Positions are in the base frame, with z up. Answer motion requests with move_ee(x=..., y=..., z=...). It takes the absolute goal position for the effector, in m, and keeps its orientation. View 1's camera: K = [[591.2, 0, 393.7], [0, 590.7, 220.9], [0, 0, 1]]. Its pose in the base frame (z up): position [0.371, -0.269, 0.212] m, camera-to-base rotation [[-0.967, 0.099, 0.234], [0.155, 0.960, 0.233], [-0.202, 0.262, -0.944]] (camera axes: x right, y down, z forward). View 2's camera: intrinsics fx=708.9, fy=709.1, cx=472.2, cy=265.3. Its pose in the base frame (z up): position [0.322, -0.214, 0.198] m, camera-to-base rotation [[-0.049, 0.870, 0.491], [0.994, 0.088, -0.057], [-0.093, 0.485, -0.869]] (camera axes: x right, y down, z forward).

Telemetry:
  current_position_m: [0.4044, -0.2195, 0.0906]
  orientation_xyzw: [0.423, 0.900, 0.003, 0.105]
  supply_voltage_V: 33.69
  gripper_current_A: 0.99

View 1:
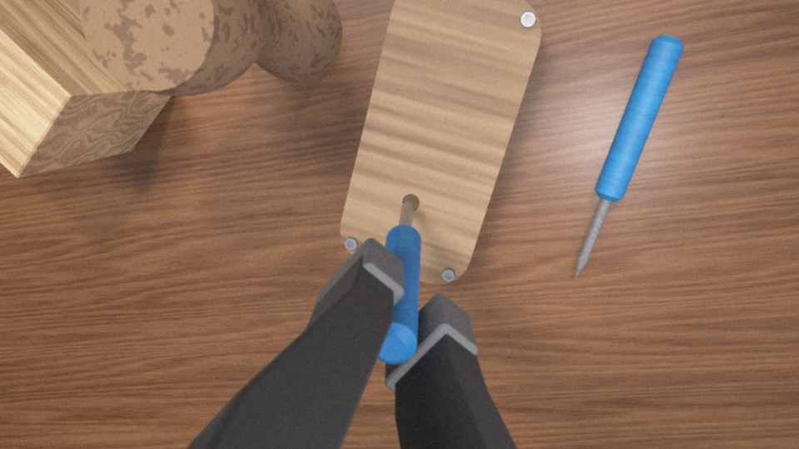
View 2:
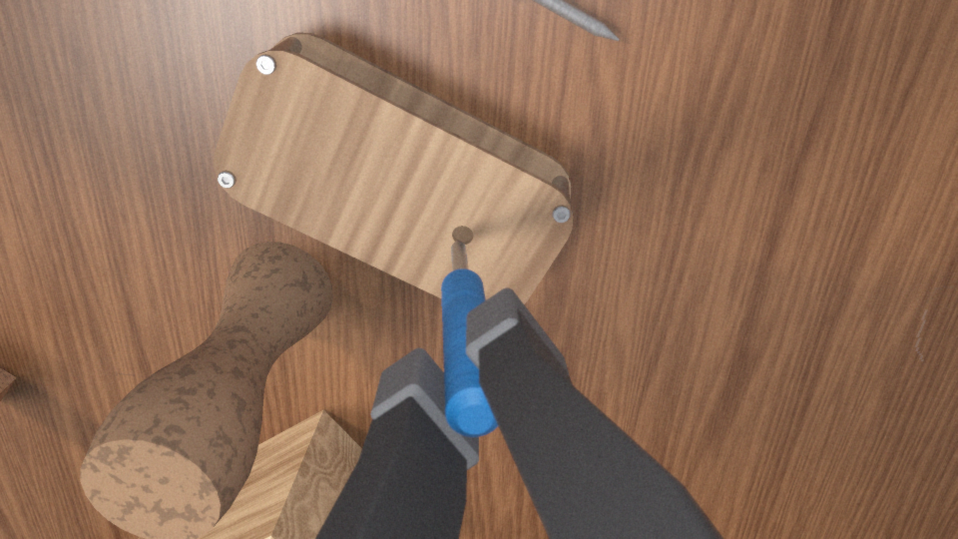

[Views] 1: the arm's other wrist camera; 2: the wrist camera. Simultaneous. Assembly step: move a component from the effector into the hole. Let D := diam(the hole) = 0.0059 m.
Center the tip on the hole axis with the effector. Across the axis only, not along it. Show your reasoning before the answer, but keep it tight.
Now at [0.4044, -0.2195, 0.0906]
Move by [-0.0003, 0.0011, 0.0000]
x: 0.4044 - 0.0003 = 0.4041
y: -0.2195 + 0.0011 = -0.2184
z: 0.0906 + 0.0000 = 0.0906
Answer: move_ee(x=0.4041, y=-0.2184, z=0.0906)

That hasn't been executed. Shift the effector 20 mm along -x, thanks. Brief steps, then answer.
Now at [0.4044, -0.2195, 0.0906]
Move by [-0.0200, 0.0000, 0.0000]
x: 0.4044 - 0.0200 = 0.3844
y: -0.2195 + 0.0000 = -0.2195
z: 0.0906 + 0.0000 = 0.0906
Answer: move_ee(x=0.3844, y=-0.2195, z=0.0906)
